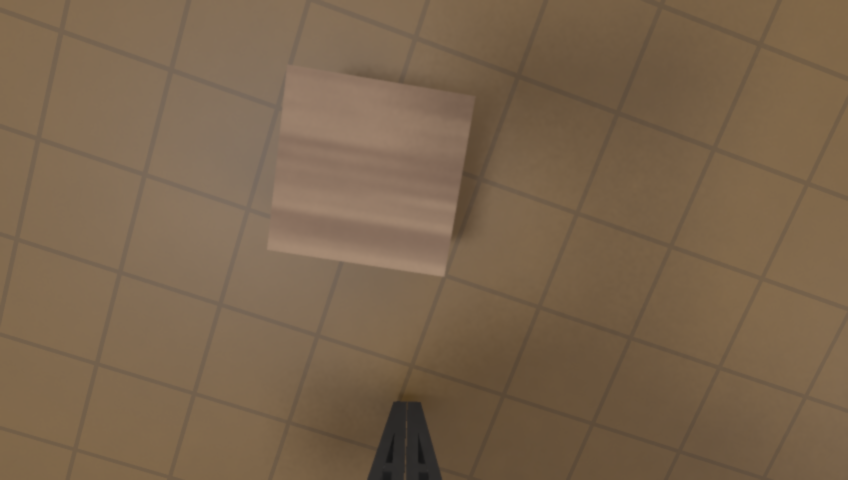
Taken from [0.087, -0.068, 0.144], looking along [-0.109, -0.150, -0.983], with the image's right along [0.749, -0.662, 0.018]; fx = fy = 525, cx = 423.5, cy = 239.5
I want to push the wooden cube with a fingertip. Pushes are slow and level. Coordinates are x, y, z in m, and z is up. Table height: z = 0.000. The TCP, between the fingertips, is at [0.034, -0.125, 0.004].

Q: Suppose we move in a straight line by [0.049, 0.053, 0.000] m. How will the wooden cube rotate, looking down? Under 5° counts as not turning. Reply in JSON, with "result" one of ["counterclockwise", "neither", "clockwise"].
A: {"result": "counterclockwise"}

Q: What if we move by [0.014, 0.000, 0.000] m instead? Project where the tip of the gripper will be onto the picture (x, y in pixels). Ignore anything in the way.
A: [444, 383]

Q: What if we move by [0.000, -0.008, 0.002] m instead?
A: [424, 436]
